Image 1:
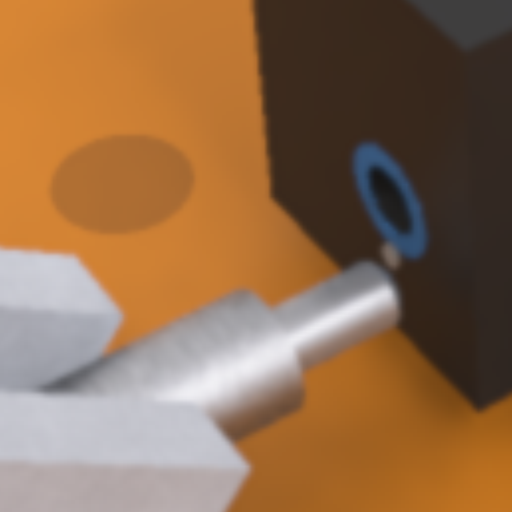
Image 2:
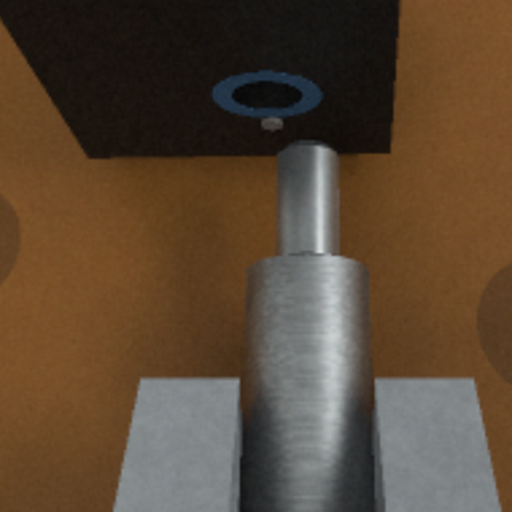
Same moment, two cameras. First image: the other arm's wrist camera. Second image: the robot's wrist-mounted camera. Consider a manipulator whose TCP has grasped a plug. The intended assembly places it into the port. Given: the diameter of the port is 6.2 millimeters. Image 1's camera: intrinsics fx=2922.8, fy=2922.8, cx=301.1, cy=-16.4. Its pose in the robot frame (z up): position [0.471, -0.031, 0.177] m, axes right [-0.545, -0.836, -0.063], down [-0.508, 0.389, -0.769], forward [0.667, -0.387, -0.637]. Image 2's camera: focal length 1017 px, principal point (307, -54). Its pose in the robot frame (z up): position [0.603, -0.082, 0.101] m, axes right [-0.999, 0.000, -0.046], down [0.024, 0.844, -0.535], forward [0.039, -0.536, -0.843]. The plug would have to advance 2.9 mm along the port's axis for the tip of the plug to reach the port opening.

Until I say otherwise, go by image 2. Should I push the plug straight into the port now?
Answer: Not yet. Move the plug 3.7 mm left and 5.1 mm toward the camera. Then slide it straight in.
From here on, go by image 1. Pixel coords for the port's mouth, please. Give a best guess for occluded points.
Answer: (390, 200)
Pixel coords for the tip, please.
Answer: (387, 289)
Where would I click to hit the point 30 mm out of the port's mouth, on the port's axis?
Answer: (55, 370)
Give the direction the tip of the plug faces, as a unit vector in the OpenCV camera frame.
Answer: [0.84, -0.38, 0.39]
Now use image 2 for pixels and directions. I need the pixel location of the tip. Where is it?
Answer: (307, 148)
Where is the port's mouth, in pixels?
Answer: (267, 95)
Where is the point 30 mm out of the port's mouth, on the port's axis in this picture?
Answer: (258, 481)
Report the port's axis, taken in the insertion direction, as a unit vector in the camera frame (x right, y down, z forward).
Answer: [0.00, -0.84, 0.54]
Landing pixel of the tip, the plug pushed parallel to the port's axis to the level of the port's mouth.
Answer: (307, 118)
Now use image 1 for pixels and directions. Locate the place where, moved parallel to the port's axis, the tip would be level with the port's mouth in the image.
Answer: (417, 273)
